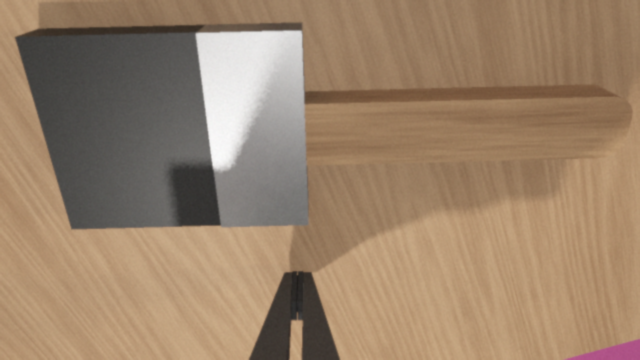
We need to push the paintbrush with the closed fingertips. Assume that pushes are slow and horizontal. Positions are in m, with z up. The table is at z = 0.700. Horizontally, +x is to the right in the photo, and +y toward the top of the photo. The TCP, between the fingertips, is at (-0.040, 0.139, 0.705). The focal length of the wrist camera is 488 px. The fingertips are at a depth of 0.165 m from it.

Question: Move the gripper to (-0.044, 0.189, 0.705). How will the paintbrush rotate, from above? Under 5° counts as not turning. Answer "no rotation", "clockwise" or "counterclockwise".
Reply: no rotation
